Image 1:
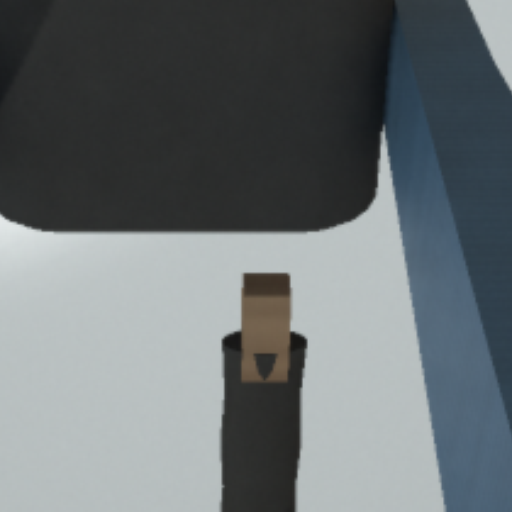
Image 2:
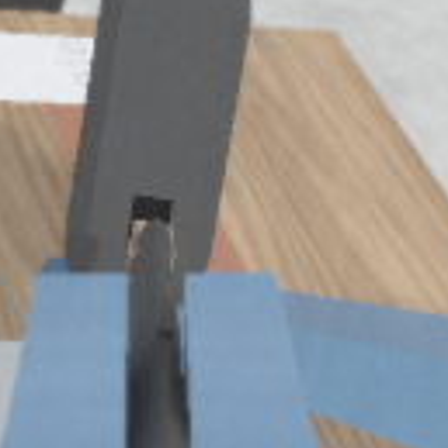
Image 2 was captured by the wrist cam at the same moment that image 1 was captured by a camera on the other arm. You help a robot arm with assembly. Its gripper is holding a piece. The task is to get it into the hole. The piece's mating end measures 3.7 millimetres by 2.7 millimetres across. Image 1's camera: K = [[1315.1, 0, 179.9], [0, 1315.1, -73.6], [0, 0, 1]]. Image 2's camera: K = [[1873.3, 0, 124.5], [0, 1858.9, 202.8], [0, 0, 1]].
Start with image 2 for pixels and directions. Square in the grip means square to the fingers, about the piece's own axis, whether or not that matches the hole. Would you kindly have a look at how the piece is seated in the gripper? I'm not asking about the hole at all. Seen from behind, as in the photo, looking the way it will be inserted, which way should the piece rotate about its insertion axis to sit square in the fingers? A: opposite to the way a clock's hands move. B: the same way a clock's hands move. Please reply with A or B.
A

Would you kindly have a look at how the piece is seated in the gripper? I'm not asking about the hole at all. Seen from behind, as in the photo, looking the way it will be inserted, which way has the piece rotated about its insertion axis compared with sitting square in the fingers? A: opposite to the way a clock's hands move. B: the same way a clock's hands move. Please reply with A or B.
B

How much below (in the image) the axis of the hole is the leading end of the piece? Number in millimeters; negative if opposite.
-0.1

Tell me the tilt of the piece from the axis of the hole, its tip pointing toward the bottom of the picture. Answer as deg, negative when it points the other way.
0

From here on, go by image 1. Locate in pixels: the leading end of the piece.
(266, 284)

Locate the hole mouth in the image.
(270, 201)

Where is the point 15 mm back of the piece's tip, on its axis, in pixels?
(261, 421)

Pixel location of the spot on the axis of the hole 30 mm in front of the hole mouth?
(259, 478)

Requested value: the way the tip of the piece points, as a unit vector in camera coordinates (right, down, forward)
[0.00, -0.89, -0.46]

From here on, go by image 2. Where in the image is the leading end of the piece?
(148, 247)

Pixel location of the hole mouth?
(149, 223)

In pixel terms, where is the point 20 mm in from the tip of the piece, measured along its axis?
(152, 323)

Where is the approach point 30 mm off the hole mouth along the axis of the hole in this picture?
(154, 331)

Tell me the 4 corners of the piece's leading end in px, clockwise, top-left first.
(134, 219), (172, 224), (163, 275), (125, 269)

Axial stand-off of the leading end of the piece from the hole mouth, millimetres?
8.2 mm

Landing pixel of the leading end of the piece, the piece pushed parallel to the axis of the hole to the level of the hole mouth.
(148, 222)

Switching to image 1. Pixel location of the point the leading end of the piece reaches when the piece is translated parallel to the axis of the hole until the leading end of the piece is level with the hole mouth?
(270, 200)
